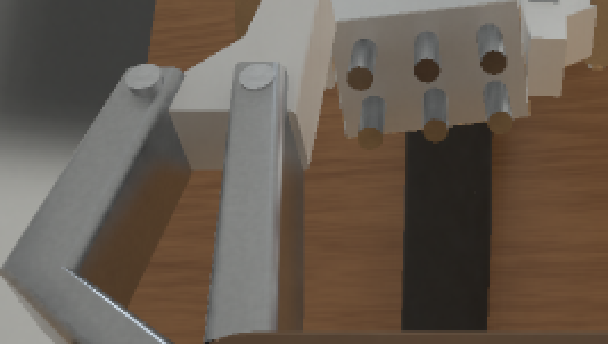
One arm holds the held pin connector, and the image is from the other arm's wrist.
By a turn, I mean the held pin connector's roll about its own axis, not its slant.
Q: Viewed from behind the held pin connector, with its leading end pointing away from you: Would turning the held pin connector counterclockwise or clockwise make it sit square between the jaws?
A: counterclockwise
